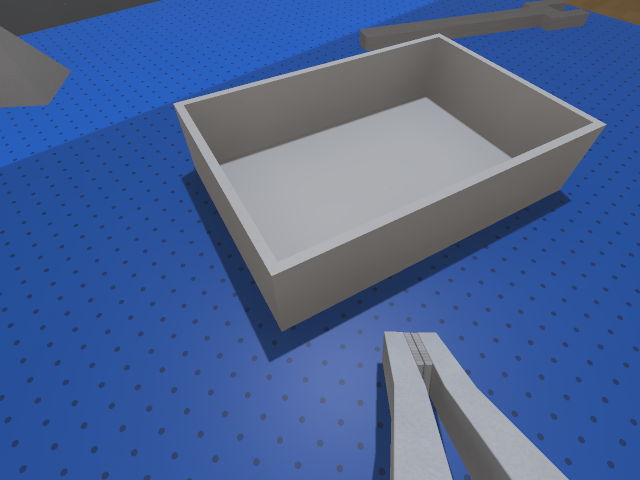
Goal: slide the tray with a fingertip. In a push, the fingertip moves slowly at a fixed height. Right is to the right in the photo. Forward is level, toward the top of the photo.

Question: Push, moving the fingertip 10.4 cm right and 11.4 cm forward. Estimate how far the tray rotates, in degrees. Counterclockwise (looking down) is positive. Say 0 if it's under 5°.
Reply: 10

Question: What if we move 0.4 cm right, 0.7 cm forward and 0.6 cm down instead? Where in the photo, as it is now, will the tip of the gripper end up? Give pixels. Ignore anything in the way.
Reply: [412, 334]

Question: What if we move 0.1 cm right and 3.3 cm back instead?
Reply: [430, 453]
